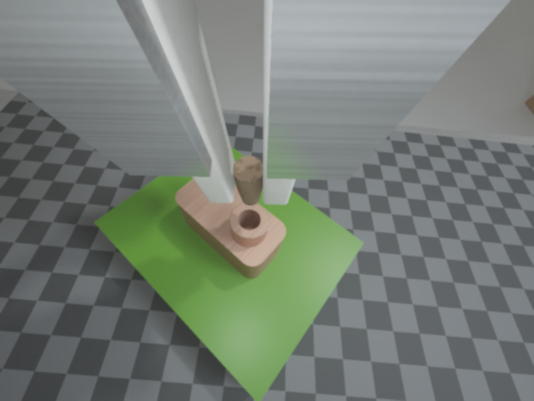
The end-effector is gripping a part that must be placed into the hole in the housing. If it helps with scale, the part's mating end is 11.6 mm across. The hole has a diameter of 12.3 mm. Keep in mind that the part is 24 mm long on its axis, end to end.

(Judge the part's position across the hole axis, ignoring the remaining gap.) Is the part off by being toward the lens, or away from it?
Away from the lens, 3.1 mm.
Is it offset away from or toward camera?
Away
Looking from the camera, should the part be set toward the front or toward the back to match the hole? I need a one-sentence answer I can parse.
It should be set toward the front.
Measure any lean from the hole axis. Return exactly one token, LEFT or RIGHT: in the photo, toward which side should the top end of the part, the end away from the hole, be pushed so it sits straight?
RIGHT
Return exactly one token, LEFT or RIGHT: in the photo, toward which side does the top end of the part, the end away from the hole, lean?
LEFT
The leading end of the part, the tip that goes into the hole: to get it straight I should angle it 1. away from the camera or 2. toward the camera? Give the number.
2
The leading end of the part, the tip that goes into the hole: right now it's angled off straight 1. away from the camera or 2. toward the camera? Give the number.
1
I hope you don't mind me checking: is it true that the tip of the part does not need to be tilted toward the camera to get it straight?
No
